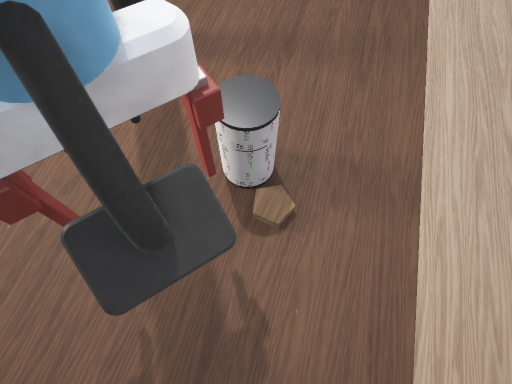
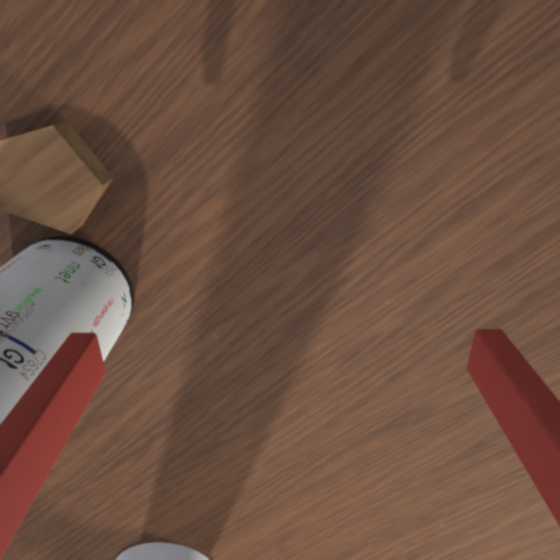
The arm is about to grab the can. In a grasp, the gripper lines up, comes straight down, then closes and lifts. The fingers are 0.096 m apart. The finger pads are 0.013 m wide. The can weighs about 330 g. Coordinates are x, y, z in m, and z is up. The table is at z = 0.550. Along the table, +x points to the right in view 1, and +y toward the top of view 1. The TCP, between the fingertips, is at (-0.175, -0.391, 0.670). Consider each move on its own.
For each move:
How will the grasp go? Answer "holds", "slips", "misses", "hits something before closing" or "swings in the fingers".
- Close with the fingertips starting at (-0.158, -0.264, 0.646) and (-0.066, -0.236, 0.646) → slips
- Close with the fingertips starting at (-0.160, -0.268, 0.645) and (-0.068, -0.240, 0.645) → slips
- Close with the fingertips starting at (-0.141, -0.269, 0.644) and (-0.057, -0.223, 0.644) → slips
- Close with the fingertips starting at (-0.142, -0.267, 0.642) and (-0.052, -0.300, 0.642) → holds
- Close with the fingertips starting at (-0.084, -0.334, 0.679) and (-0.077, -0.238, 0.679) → misses
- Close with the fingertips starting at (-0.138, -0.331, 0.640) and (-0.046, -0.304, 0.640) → slips
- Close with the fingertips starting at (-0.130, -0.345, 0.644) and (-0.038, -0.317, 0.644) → misses
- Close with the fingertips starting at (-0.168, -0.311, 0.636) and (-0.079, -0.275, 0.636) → hits something before closing
